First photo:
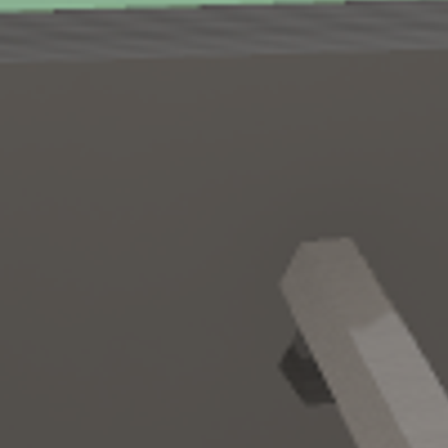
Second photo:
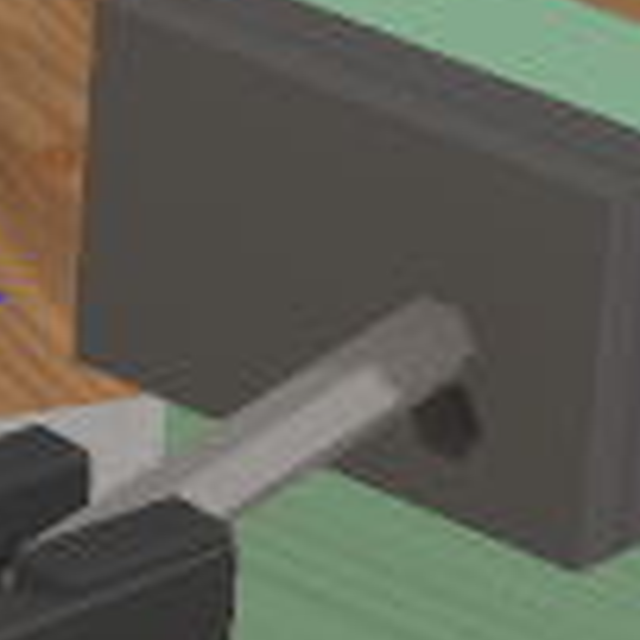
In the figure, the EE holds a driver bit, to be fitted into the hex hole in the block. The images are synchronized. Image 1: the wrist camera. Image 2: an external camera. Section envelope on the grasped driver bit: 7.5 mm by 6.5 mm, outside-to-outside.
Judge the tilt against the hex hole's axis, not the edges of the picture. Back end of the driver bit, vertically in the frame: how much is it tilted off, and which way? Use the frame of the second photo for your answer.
5°, down
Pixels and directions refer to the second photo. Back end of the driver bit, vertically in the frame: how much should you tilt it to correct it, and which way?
5°, up
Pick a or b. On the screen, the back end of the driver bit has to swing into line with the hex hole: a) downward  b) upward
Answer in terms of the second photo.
b
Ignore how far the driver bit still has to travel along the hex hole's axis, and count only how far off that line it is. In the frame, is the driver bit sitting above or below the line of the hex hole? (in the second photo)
Above
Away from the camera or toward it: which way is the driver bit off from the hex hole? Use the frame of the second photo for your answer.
toward
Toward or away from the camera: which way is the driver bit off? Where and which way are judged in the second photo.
Toward the camera
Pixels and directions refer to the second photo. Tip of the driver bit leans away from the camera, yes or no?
Yes
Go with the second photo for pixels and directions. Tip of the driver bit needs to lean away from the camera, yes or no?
No
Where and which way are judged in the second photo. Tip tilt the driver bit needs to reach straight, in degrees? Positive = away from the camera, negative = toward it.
-8°
